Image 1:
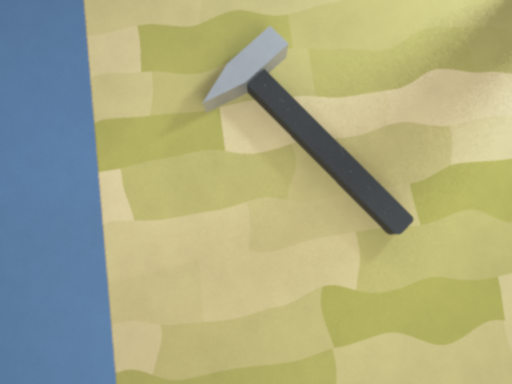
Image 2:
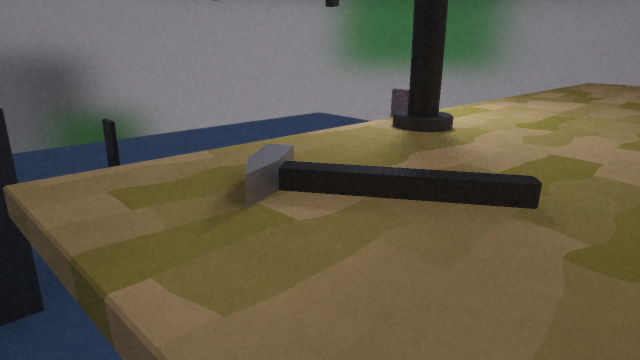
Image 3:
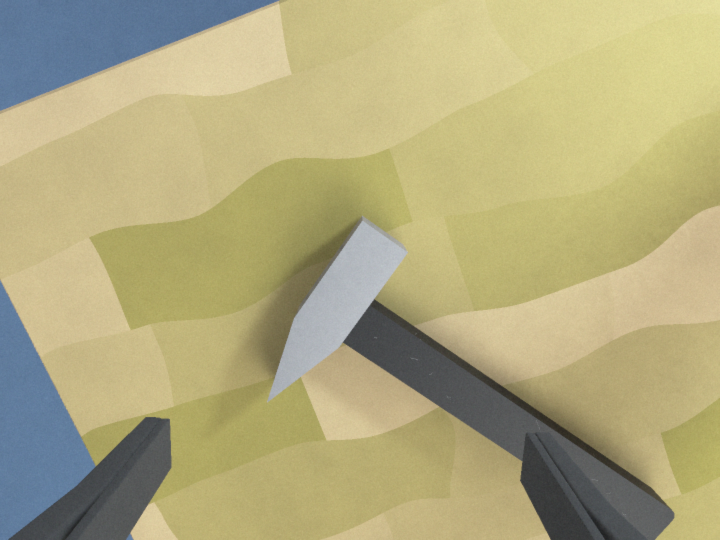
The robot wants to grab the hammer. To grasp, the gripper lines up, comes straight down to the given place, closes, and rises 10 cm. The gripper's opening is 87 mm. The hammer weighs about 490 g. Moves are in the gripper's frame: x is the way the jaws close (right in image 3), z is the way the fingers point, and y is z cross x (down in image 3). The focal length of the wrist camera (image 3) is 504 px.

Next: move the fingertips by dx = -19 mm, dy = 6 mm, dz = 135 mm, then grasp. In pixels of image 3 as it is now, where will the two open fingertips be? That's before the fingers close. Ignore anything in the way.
(231, 310) and (401, 317)

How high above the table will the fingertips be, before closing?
12 mm

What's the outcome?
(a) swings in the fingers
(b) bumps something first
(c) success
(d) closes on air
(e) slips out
b
